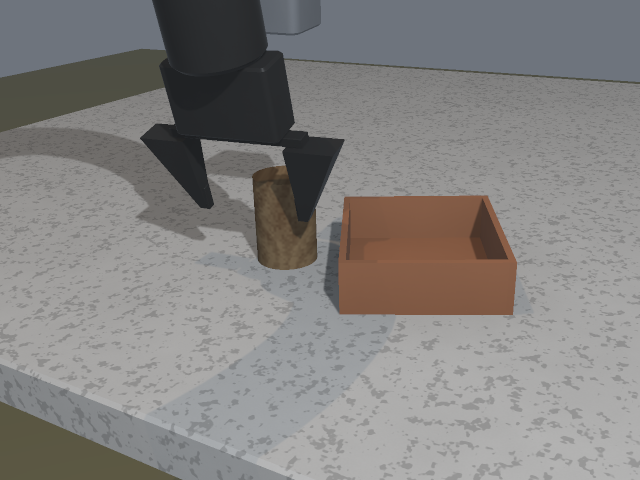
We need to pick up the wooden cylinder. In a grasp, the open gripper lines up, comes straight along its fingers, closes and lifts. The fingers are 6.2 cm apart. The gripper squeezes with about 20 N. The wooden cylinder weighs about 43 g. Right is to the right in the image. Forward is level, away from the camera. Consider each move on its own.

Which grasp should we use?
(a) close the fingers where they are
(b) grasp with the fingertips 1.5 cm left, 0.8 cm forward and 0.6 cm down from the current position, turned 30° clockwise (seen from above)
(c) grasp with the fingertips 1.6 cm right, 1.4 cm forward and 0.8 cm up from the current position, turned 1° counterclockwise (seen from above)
(c)

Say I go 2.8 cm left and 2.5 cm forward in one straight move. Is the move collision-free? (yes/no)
no

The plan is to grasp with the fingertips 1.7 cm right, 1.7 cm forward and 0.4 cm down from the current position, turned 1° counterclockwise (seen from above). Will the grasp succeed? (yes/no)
yes

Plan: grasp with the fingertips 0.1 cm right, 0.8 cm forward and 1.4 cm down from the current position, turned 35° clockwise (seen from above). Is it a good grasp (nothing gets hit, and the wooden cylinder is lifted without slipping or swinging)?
No.

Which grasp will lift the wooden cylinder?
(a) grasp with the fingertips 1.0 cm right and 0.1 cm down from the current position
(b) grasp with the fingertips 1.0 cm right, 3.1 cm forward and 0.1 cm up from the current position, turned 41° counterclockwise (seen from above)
(b)

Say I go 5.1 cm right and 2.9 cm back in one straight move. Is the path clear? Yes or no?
Yes
